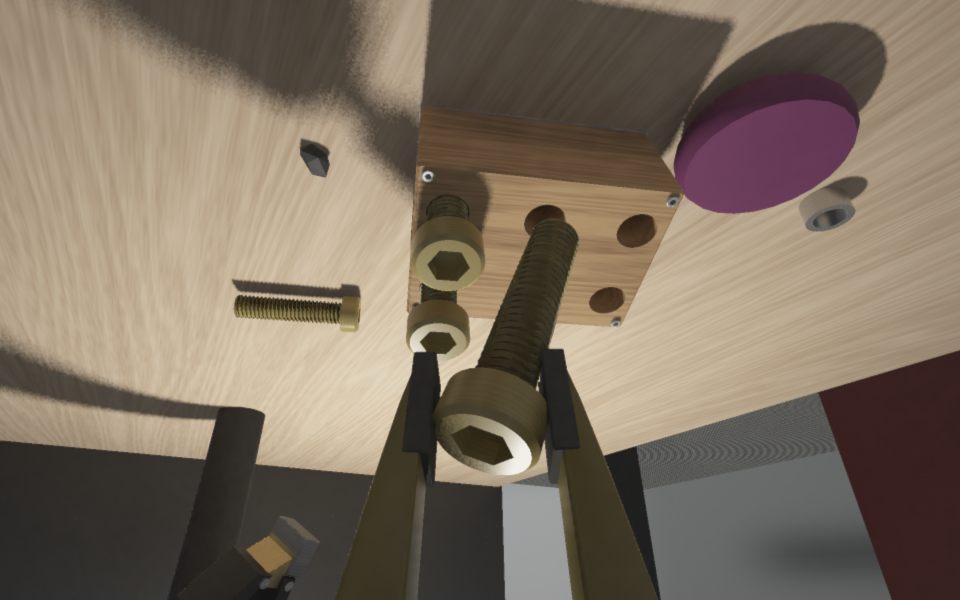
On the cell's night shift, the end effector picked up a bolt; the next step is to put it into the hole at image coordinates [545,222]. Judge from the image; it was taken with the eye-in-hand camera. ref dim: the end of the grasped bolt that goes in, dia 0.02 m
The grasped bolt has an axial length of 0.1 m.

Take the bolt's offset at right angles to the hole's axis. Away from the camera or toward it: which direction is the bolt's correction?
Away from the camera.
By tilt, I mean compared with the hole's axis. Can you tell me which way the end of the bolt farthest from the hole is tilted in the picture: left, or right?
Left
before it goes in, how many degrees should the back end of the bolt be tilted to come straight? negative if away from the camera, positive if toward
-7°
